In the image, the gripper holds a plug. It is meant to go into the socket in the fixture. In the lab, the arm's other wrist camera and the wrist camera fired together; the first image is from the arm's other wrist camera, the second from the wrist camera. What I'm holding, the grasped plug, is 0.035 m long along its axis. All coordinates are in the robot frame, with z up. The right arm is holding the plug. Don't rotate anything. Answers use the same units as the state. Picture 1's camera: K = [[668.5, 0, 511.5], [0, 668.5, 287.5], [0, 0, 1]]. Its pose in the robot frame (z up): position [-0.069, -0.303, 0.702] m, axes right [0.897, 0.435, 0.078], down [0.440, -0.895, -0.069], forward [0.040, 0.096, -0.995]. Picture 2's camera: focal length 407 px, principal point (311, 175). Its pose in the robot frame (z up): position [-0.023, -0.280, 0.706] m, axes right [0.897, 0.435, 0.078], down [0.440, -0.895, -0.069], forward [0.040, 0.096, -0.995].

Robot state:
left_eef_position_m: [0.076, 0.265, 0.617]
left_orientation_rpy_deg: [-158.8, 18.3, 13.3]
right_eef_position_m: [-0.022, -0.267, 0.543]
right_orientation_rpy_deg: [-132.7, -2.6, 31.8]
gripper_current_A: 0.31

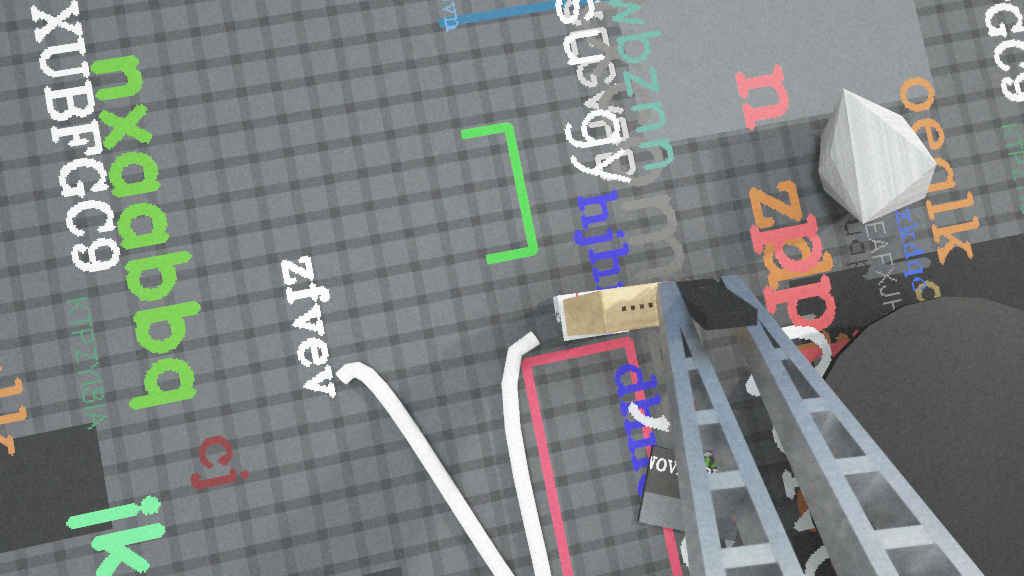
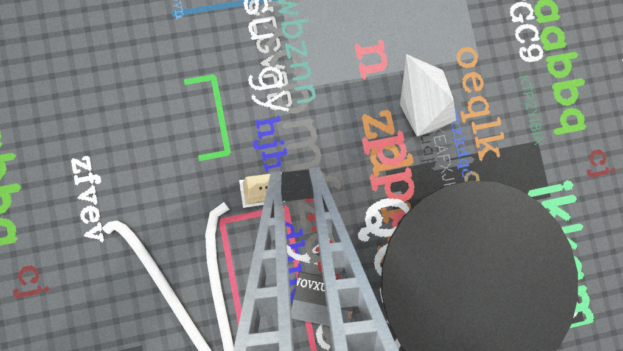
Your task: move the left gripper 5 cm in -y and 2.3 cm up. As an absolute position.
[0.076, 0.215, 0.640]
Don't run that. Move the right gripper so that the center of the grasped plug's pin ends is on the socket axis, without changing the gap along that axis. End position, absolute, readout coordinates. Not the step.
[-0.028, -0.278, 0.544]
